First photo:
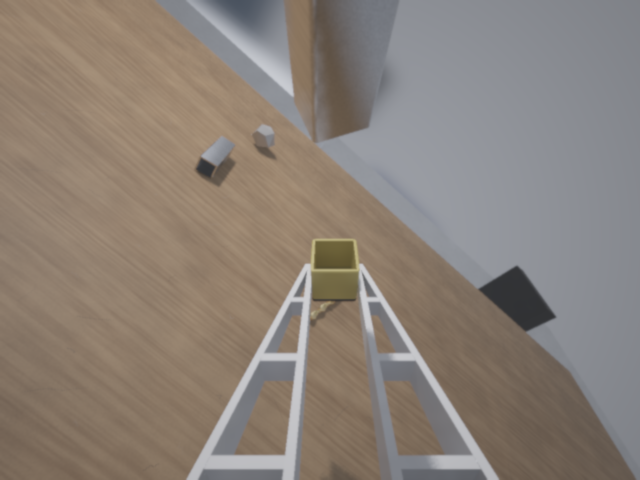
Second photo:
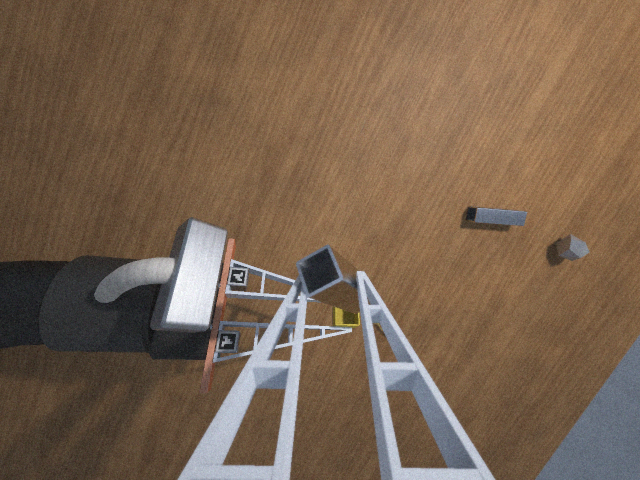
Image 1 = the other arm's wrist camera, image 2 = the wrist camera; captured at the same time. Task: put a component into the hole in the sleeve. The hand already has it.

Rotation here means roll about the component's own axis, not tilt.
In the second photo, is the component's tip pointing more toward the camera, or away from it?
Away
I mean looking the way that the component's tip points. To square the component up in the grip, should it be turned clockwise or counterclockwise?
Clockwise
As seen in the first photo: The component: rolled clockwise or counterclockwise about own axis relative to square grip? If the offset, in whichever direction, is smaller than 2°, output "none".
Counterclockwise
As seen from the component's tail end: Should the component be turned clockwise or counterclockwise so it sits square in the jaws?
Clockwise
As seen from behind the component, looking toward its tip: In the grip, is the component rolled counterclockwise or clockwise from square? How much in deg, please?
23° counterclockwise
